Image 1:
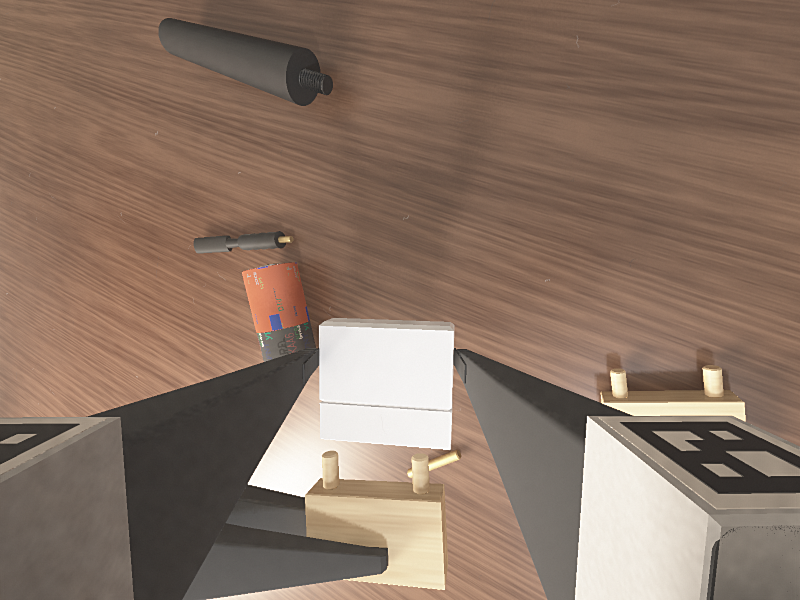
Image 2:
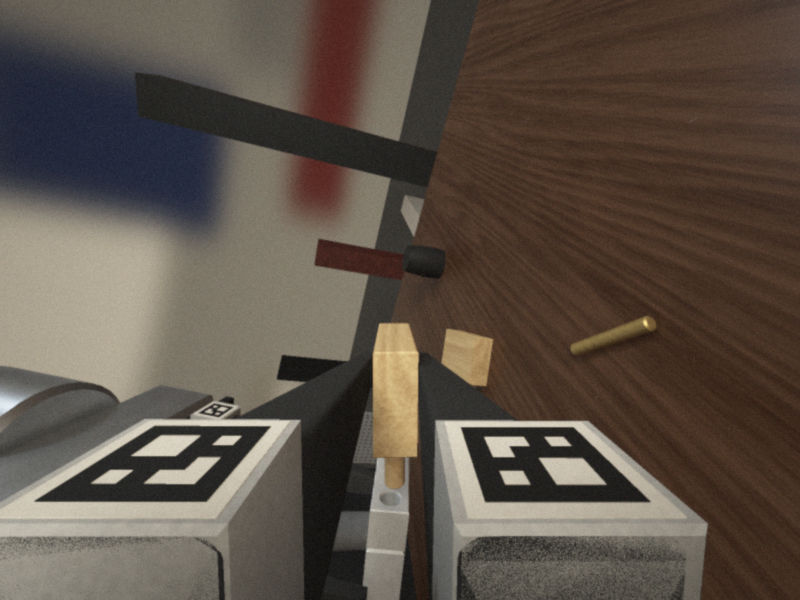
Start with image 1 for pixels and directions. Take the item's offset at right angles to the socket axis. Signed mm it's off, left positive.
5.1 mm
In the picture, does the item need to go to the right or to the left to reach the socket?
It needs to go to the right.
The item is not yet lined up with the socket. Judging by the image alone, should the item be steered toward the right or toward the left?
Toward the right
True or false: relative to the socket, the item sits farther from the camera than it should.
True
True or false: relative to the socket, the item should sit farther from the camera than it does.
False
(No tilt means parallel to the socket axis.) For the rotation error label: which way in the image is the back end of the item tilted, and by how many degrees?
Right, 3.0°
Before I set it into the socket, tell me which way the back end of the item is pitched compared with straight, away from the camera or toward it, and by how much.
Toward the camera by 6.2°
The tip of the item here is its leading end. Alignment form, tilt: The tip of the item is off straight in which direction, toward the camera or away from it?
The tip is off straight by 6.2° away from the camera.
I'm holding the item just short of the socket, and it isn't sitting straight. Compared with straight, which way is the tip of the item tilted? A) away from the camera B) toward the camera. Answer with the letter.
A
